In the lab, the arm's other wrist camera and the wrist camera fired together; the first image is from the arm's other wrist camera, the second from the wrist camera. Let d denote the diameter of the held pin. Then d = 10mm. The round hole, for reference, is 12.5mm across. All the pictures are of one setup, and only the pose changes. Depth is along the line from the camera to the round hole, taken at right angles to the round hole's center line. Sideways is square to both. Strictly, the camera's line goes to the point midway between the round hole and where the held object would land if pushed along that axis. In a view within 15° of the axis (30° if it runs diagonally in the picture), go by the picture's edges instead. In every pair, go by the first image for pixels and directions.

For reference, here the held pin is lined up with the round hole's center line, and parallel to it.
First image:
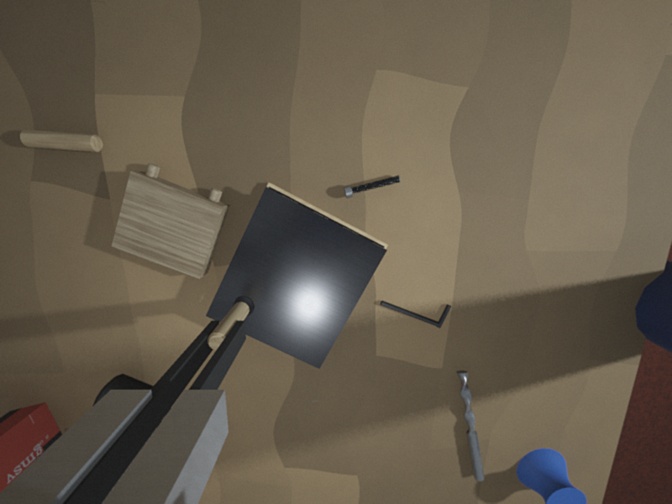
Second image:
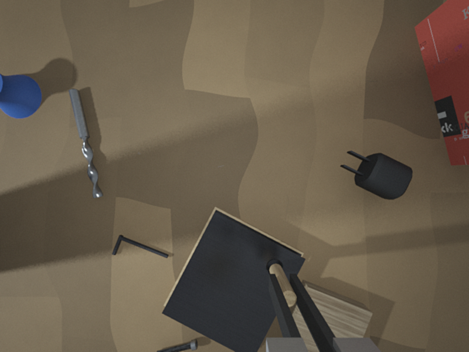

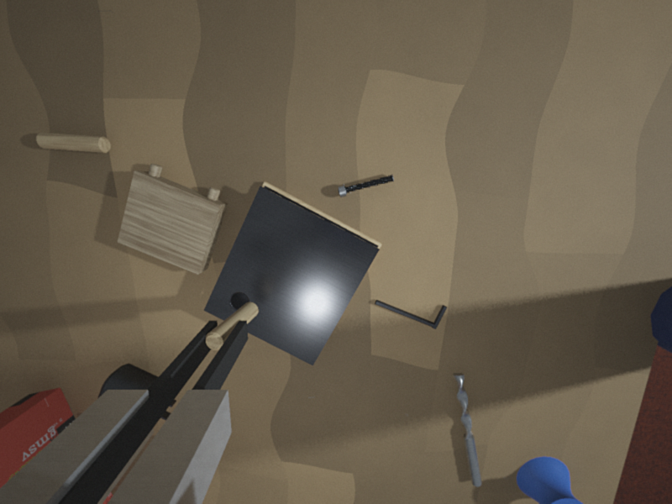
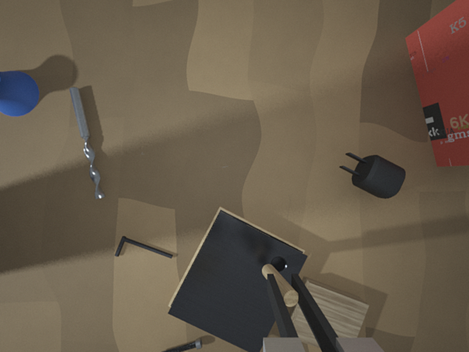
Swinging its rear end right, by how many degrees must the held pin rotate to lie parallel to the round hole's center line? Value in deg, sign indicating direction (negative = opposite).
7.4
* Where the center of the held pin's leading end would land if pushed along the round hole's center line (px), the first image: (256, 302)
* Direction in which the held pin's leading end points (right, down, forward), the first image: [0.19, -0.22, 0.96]
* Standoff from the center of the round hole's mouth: 10 mm

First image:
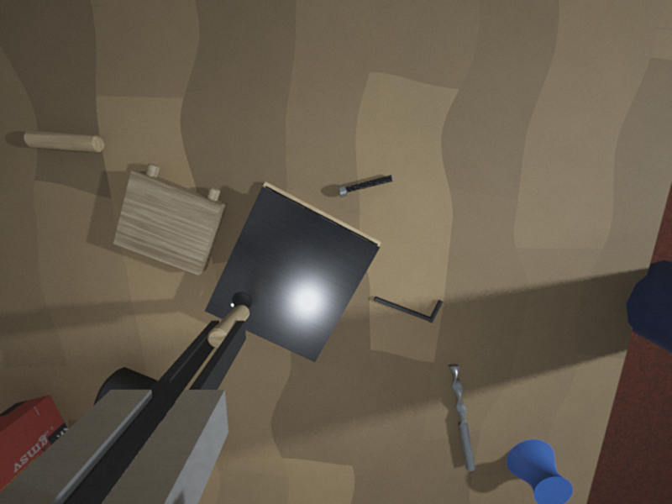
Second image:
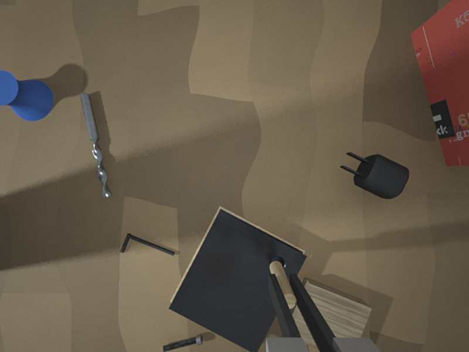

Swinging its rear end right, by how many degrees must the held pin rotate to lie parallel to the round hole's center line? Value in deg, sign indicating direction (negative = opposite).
-0.1
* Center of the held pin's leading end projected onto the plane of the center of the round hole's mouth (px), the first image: (246, 305)
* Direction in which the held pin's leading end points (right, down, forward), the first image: [0.00, -0.12, 0.99]
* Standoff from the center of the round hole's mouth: 11 mm

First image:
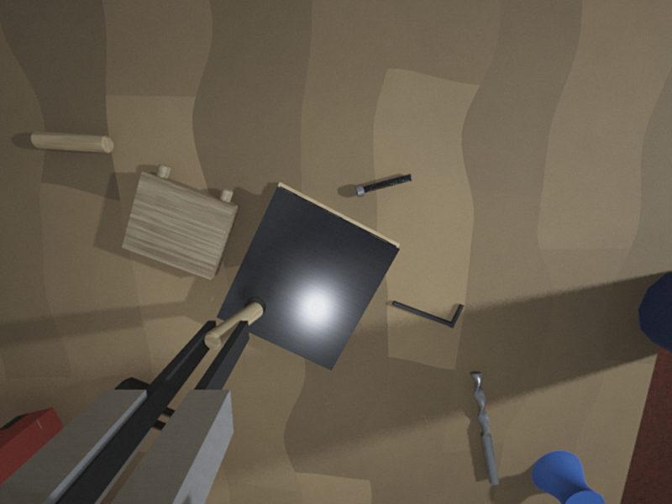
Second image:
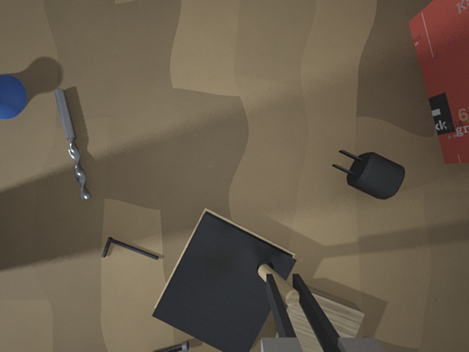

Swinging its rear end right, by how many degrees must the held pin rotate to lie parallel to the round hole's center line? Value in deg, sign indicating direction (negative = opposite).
17.2
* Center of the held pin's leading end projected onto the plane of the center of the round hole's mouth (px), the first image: (257, 307)
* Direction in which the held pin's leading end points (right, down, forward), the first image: [0.30, -0.21, 0.93]
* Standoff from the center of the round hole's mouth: 3 mm

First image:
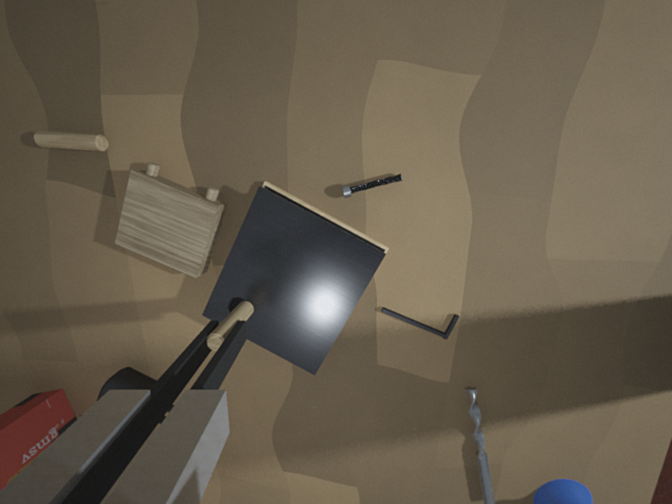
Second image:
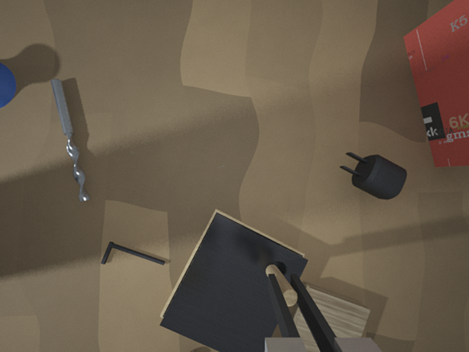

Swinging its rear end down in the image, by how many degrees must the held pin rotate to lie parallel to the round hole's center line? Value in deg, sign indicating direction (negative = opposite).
-1.4
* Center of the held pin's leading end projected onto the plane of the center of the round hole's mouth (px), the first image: (246, 307)
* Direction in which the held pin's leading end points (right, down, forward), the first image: [0.10, -0.24, 0.97]
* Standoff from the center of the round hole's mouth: 0 mm
